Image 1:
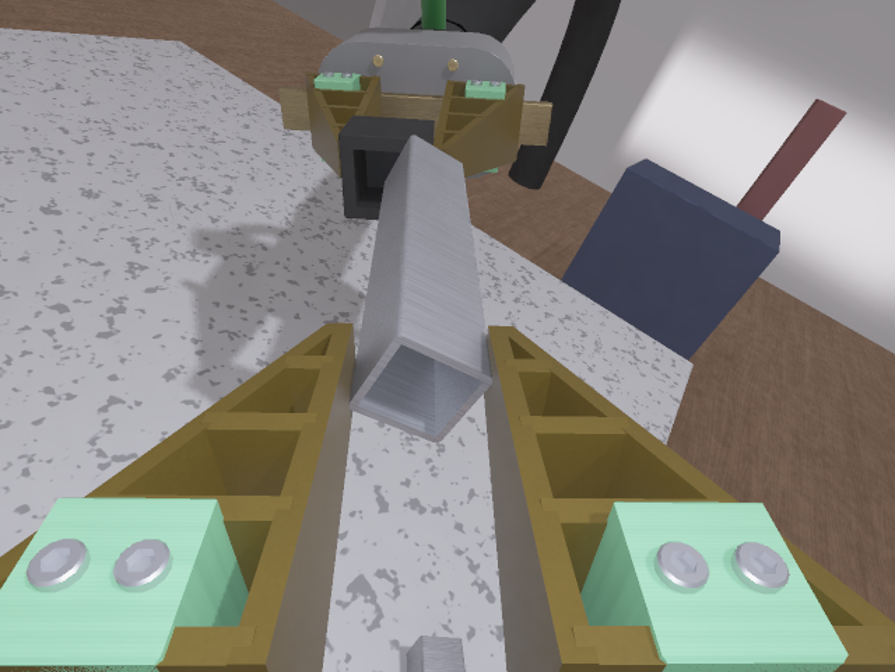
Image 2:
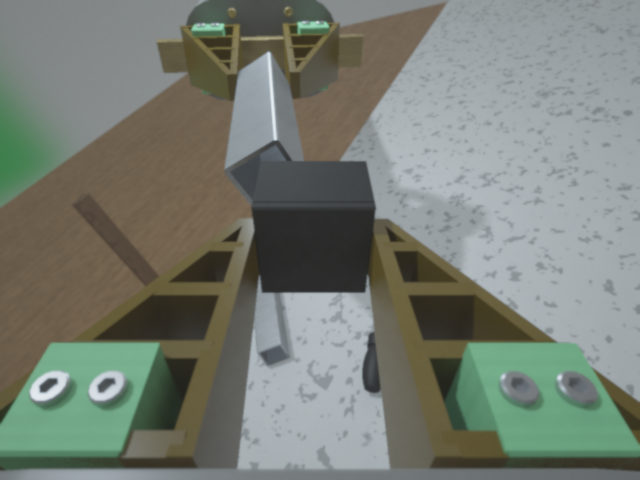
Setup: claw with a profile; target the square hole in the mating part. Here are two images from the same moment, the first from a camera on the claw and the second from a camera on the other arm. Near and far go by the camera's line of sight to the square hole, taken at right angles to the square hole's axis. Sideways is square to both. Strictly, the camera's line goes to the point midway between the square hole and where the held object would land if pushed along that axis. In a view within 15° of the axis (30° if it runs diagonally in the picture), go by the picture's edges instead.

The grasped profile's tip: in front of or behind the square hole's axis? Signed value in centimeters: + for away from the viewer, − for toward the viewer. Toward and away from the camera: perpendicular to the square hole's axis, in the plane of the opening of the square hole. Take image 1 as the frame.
-1.02
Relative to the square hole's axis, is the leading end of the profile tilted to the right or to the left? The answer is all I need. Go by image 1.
left
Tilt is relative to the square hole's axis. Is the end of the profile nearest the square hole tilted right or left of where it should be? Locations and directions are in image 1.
left
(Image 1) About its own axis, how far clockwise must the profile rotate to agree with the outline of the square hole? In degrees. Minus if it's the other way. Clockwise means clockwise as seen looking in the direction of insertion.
-29
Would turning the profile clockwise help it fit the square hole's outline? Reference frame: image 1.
No.
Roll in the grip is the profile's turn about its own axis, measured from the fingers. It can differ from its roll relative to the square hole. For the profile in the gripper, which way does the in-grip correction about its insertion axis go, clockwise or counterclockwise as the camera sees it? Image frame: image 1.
counterclockwise
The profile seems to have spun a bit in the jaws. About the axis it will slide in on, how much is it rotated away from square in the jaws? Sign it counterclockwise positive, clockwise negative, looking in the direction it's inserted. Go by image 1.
-29°
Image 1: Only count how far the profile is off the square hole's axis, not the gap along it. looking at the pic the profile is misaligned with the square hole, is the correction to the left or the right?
to the left
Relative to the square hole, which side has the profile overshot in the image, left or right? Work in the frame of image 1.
Right
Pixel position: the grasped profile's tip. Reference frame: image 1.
(423, 175)
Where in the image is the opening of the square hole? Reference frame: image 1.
(383, 181)
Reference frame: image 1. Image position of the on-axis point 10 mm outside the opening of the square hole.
(378, 191)
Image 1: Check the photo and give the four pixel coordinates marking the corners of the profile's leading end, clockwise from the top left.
(411, 133), (464, 164), (433, 213), (382, 185)
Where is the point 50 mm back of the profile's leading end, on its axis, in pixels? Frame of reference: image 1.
(422, 246)
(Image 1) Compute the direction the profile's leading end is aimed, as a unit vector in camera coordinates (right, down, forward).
[-0.02, -0.62, 0.79]
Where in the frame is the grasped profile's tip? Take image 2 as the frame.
(267, 179)
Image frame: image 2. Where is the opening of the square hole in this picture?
(313, 204)
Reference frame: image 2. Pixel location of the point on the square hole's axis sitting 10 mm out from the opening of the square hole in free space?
(313, 187)
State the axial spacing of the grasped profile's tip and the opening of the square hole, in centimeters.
0.62 cm
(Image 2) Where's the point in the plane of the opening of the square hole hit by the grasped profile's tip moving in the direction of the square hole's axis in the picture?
(265, 189)
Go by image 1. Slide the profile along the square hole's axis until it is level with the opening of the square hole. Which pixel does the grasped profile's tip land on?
(425, 168)
